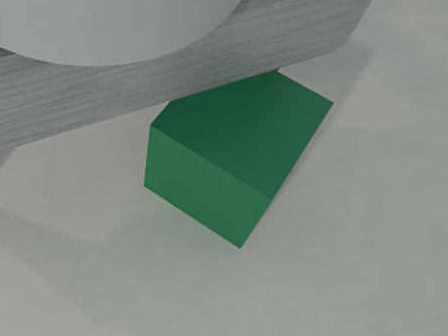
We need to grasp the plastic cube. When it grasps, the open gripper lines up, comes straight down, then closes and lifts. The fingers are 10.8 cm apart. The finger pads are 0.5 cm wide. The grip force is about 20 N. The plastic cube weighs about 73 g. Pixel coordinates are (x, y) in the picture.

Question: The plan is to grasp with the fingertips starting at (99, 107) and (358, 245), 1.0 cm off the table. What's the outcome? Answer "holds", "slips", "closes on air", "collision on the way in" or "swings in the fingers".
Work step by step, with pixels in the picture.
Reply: Way in: clear.
The fingers overlap it by 3.3 cm from their tips.
Width at the pads: 4.3 cm
Once gripped, the pads press on it head-on.
Weight: about 73 g
Center of mass: (231, 147), 0.5 cm horizontally from the middle of where it's gripped
The pads can hold that.
Answer: holds
